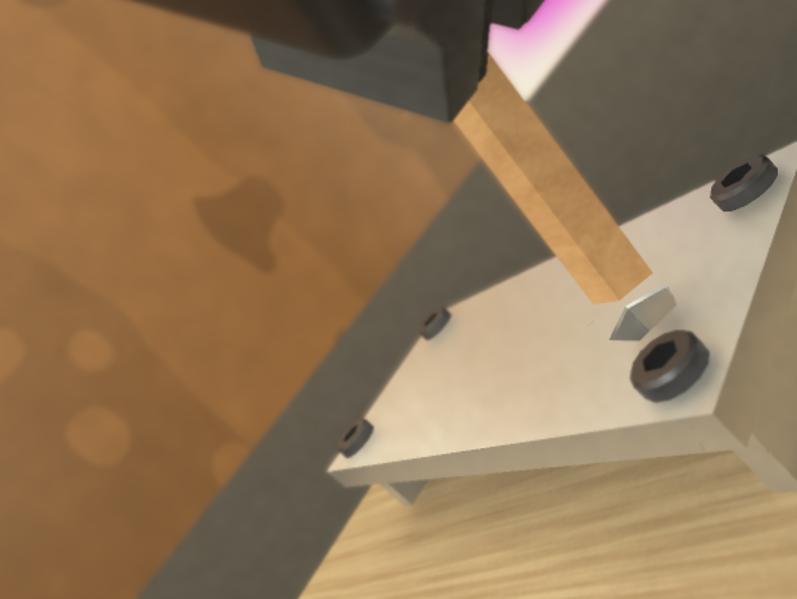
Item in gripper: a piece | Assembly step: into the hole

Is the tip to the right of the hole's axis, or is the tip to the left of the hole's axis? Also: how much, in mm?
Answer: right, 0.7 mm
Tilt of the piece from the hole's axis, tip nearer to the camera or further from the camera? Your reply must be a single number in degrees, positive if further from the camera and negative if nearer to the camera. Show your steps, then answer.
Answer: If it were straight, the piece would be seen about 67° from end-on
It's seen about 72° from end-on
Its top leans 72 - 67 = 5° further from the camera, so its tip points nearer to the camera
Answer: -5
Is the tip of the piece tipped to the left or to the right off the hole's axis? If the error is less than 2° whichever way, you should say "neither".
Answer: left
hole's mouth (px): (642, 314)
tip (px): (623, 284)
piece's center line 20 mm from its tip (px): (505, 126)
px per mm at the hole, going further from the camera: 4.4
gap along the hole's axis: 3.7 mm
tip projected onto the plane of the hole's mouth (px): (646, 308)
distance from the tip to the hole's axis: 0.8 mm
